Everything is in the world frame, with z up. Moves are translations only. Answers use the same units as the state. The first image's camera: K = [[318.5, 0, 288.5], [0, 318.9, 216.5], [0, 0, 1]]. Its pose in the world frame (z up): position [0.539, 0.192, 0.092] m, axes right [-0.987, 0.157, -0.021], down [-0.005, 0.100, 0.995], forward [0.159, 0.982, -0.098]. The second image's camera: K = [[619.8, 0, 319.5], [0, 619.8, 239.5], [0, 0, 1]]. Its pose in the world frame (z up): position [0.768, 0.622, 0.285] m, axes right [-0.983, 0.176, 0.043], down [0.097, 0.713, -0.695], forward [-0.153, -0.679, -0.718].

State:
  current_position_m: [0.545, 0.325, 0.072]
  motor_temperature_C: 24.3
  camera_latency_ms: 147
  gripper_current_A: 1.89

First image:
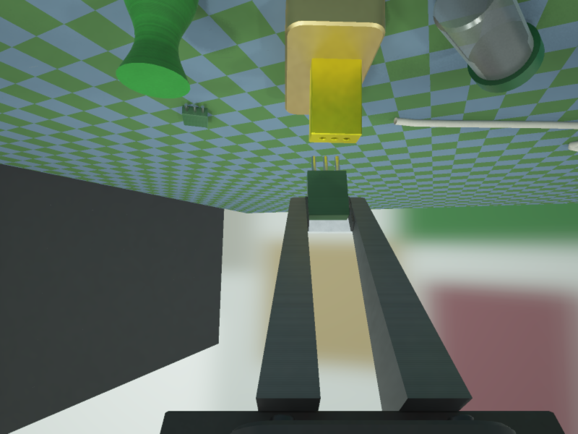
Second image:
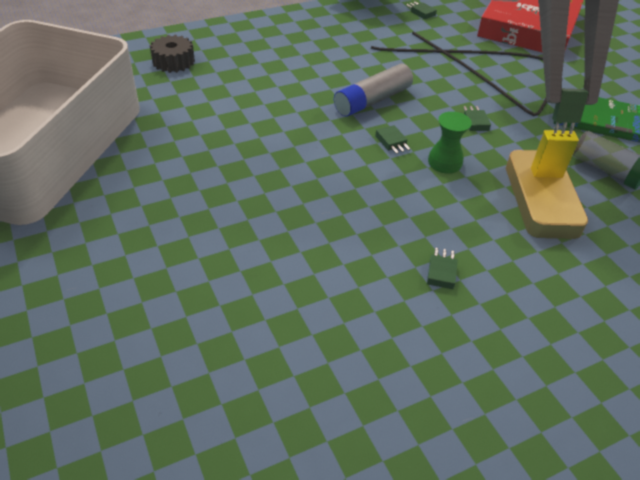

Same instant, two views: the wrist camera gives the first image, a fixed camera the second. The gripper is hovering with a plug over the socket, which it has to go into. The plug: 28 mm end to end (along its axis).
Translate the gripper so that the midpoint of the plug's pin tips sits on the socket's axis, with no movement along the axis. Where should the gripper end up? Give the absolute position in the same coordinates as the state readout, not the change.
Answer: [0.541, 0.319, 0.072]
